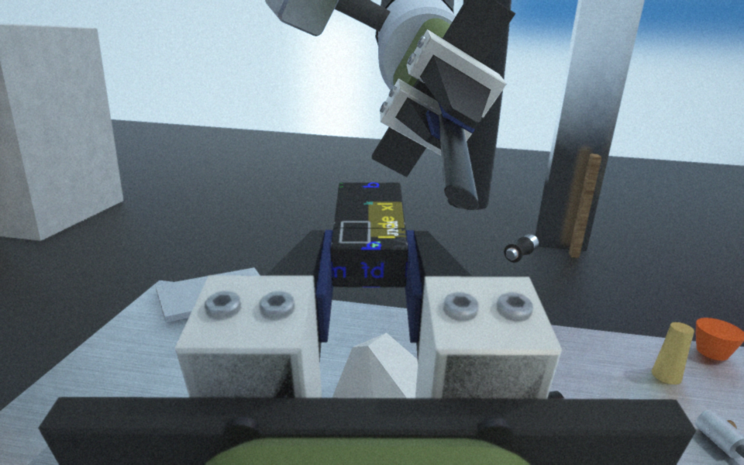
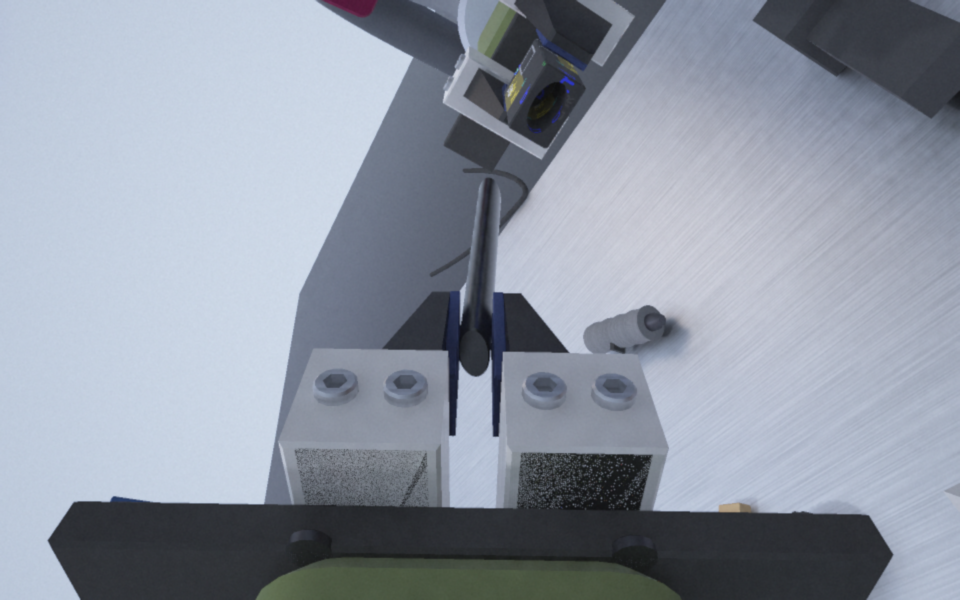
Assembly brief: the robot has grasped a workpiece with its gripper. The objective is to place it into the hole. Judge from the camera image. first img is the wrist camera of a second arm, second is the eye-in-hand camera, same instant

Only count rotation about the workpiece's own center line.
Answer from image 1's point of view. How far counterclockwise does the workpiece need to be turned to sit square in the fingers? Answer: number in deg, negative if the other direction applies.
+4
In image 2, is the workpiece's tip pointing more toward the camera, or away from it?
Away
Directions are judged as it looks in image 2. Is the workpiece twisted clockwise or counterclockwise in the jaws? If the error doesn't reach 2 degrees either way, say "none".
Counterclockwise
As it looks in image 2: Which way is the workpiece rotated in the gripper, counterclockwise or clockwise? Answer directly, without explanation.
Counterclockwise
